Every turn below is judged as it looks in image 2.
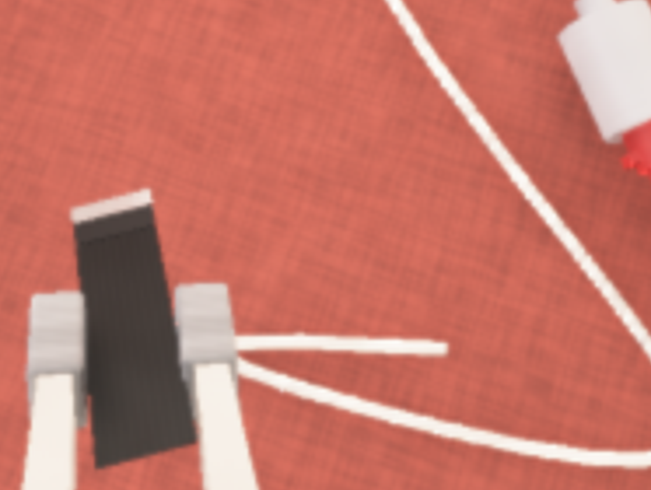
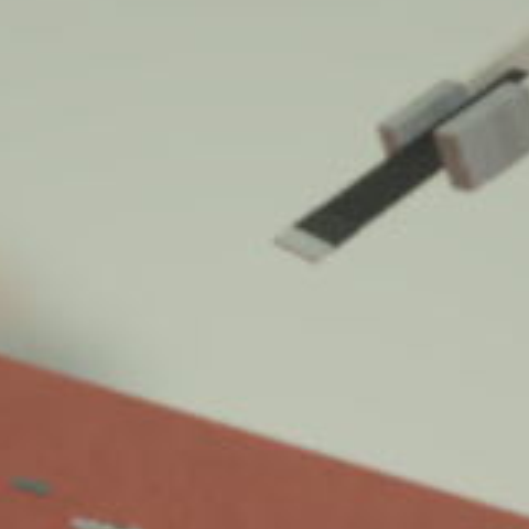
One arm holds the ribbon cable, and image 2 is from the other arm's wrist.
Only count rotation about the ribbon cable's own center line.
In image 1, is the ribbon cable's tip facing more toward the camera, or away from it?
Away

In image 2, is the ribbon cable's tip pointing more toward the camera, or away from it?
Toward

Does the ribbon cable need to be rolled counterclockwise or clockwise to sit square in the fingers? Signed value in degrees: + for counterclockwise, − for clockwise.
+11

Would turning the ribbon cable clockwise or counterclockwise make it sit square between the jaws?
Counterclockwise
